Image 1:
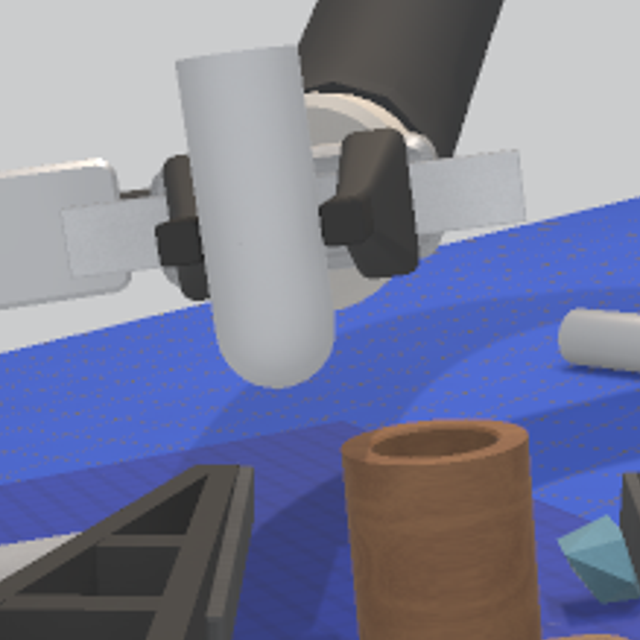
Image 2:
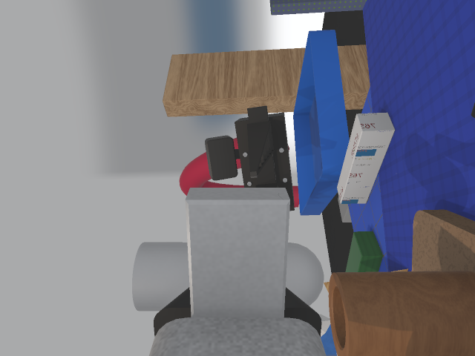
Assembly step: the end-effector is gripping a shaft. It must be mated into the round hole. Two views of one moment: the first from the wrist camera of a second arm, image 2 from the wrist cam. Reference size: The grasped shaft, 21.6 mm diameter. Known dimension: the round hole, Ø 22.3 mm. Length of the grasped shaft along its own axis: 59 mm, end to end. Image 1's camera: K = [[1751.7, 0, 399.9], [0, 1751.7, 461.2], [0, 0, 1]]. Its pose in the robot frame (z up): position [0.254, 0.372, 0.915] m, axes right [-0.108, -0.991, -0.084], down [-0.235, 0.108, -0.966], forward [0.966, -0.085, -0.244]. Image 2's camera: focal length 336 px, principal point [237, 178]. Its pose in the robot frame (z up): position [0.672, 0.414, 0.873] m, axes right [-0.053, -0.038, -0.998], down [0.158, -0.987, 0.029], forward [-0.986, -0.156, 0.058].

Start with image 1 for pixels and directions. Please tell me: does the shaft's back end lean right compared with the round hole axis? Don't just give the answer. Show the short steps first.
Tip at [284, 386]
50 mm back along its center line: [244, 107]
If it were straight, that would be at [255, 106]
The difference has a component of 12.1 px left
At about 5.71 px/mm, that's 12.1 / 5.71 = 2.1 mm
Its back end leans asin(2.1 / 50) = 2° that way, so its tip points right
Final answer: No

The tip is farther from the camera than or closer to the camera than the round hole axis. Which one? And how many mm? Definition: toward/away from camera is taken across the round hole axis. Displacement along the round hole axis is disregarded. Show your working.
Image 1: tip at [284, 386], round hole at [434, 440]
Image 2: tip at [322, 275], round hole at [337, 316]
Let g be the gap along the axis, d the offset away from image 1's camera, and s the offset to the right in image 1
s ≈ -25.7 mm
In image 1 it looks 12.1 mm out along the axis: 0.97 g + 0.23 d + 0.01 s = 12.1
In image 2 it looks -12.3 mm across the axis (down is positive): 0.58 d + 0.82 s = -12.3
Solving: g = 9.2 mm, d = 15.1 mm
Final answer: 15.1 mm farther

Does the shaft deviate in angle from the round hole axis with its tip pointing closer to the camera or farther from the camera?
Closer
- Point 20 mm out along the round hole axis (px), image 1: [425, 328]
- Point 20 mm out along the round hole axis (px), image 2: [285, 316]
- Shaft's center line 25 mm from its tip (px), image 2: [246, 275]
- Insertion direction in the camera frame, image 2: [1.00, -0.03, -0.06]
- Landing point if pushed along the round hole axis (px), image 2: [350, 275]
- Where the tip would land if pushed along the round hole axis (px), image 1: [289, 434]
